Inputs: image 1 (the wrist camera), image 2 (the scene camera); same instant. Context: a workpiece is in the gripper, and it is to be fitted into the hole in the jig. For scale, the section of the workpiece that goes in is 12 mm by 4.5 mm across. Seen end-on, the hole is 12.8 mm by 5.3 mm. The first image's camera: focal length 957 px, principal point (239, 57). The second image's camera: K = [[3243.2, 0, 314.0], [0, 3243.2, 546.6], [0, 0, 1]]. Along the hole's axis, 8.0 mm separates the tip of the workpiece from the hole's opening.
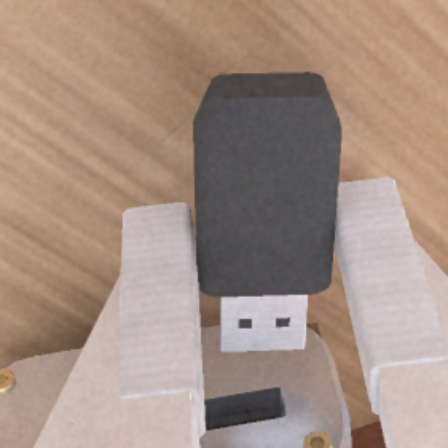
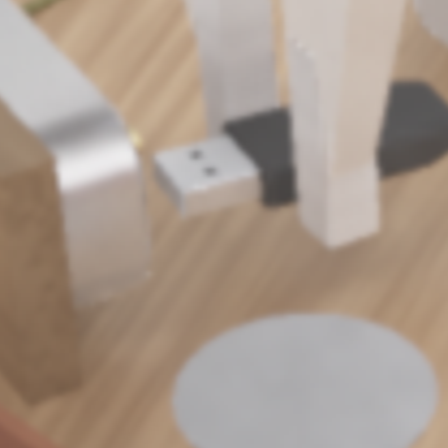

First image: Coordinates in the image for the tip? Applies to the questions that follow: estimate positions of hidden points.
(262, 339)
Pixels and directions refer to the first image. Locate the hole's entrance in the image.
(240, 408)
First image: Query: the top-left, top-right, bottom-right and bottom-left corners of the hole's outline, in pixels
(194, 401), (280, 386), (287, 416), (198, 432)
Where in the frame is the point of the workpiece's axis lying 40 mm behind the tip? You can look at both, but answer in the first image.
(267, 109)
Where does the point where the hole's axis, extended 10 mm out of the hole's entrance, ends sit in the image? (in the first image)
(233, 363)
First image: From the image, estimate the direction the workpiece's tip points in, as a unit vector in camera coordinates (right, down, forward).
[0.00, 0.86, 0.51]
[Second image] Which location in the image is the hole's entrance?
(100, 160)
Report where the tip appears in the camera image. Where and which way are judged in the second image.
(167, 186)
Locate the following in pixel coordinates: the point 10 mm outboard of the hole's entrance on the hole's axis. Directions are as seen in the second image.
(162, 138)
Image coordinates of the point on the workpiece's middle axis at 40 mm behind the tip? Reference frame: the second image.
(420, 119)
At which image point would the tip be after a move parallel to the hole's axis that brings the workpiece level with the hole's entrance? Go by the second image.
(118, 204)
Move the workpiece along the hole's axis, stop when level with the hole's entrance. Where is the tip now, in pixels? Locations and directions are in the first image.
(266, 375)
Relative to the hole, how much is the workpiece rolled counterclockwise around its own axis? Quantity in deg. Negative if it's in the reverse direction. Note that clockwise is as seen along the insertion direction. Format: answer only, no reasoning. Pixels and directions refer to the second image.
-5
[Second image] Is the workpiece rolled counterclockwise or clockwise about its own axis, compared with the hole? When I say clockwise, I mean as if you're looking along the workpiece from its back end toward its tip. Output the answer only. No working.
clockwise
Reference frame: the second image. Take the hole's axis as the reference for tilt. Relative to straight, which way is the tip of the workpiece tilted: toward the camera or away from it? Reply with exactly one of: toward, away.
away
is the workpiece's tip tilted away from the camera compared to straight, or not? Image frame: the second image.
yes
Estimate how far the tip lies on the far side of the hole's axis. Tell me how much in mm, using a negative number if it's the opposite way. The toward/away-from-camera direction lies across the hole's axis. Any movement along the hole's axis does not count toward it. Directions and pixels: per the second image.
-0.7
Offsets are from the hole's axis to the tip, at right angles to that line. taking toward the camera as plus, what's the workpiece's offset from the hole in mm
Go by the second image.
+0.7 mm
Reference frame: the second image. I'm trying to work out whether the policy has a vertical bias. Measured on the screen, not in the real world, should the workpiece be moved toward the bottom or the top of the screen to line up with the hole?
Top
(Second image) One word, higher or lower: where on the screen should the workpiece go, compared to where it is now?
higher
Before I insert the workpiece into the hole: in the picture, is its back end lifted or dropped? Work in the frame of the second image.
Dropped
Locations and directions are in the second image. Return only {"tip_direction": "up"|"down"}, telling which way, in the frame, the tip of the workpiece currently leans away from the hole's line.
{"tip_direction": "up"}
